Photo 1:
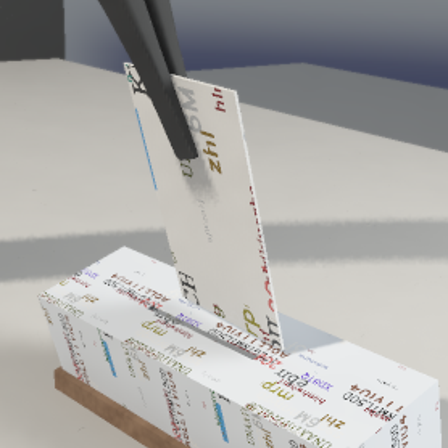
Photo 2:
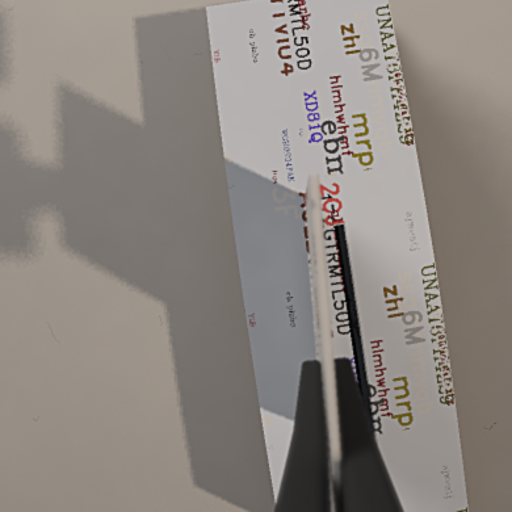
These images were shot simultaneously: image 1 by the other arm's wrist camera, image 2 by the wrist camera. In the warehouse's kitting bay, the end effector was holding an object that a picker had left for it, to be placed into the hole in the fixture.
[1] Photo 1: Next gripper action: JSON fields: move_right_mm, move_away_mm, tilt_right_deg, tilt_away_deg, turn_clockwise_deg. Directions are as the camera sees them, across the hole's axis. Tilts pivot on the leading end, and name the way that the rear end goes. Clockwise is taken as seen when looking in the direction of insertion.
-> {"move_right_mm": -10.9, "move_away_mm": 1.8, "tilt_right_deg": 1, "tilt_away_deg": 0, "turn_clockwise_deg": -4}
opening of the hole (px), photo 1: (199, 330)
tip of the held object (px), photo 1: (230, 321)
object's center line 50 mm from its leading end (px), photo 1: (201, 189)
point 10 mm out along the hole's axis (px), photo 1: (193, 306)
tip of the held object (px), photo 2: (316, 319)
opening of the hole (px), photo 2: (357, 345)
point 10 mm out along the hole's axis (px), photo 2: (360, 354)
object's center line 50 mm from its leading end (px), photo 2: (323, 368)
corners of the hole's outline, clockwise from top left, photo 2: (334, 226), (344, 225), (378, 457), (368, 458)
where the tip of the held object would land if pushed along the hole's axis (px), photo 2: (316, 317)
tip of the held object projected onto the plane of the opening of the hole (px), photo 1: (231, 326)

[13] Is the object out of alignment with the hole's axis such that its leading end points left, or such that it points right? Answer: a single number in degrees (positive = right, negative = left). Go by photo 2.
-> -0.6
